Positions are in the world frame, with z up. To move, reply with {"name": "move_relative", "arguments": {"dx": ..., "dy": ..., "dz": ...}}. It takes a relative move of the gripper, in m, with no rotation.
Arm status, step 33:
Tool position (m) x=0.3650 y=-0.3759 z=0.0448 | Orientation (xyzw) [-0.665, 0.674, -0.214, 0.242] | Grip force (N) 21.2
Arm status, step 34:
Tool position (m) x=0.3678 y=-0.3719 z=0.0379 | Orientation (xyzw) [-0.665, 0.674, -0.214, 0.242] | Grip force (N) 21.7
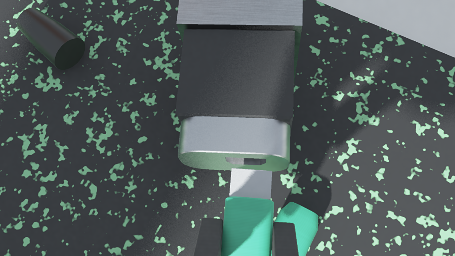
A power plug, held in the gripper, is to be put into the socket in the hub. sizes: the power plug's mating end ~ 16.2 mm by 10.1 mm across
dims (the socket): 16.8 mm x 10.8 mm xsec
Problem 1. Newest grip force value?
21.7 N
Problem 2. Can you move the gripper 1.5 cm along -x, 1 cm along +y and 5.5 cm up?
{"name": "move_relative", "arguments": {"dx": -0.0150, "dy": 0.0100, "dz": 0.0550}}
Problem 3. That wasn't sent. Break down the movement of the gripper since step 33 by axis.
x=0.0028 y=0.0040 z=-0.0069
